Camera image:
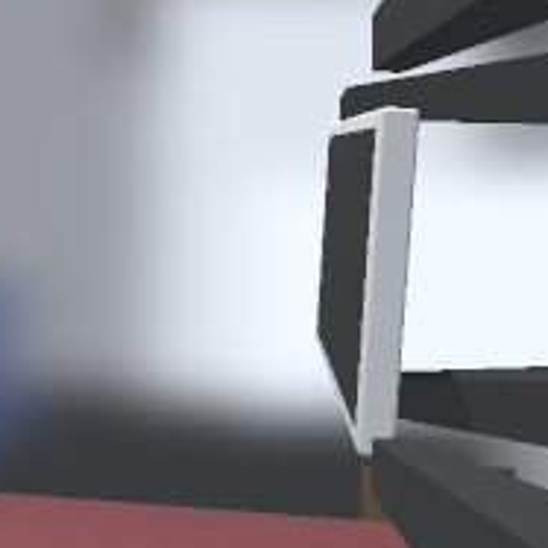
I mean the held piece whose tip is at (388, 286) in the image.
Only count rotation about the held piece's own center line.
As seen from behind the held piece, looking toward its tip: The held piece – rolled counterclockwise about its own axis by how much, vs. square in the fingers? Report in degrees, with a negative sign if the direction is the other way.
3
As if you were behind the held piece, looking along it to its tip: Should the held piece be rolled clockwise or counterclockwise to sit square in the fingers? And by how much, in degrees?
Clockwise, 3 degrees
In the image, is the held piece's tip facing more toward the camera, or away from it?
Toward
